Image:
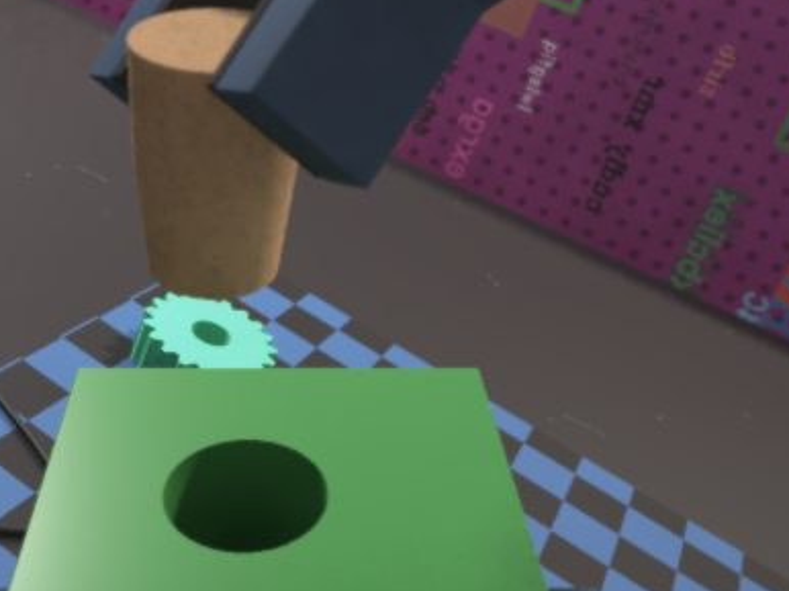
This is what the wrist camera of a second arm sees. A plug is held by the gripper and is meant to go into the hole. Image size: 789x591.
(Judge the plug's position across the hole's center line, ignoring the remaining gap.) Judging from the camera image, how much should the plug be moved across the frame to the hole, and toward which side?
2.9 mm toward the right

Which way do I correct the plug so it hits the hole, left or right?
right

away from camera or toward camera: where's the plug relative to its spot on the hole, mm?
away from camera, 6.9 mm

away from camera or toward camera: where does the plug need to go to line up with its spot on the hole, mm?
toward camera, 6.9 mm

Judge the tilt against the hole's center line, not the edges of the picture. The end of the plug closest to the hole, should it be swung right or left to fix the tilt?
It should be swung right.

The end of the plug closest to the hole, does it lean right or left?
It leans left.
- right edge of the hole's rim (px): (327, 489)
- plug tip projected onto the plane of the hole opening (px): (217, 449)
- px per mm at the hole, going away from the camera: 6.8
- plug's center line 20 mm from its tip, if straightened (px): (209, 74)
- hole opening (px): (245, 492)

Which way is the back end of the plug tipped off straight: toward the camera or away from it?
The back end is tipped toward the camera.

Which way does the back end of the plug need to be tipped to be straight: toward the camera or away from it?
The back end needs to be tipped away from the camera.
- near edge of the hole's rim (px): (247, 553)
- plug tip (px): (213, 263)
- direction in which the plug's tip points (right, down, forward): [-0.04, 0.93, 0.37]
